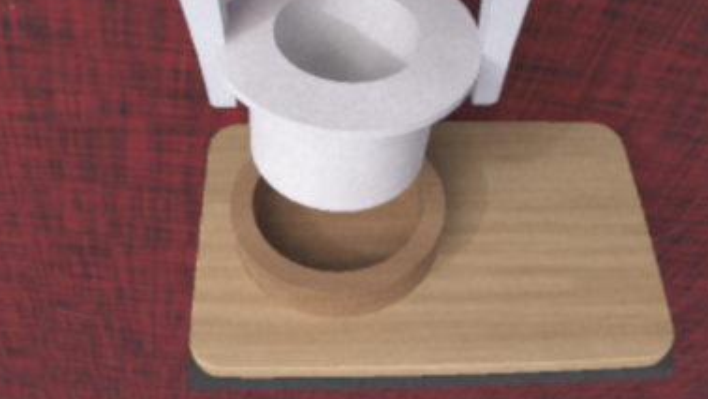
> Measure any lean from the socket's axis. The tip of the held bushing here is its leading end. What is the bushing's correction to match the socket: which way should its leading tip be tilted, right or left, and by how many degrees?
Right, 4 degrees
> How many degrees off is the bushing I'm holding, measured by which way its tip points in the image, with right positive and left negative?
-4°
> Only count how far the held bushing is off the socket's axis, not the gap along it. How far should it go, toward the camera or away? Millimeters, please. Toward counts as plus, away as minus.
-3 mm
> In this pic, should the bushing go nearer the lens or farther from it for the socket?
Farther
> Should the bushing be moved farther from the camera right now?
Yes
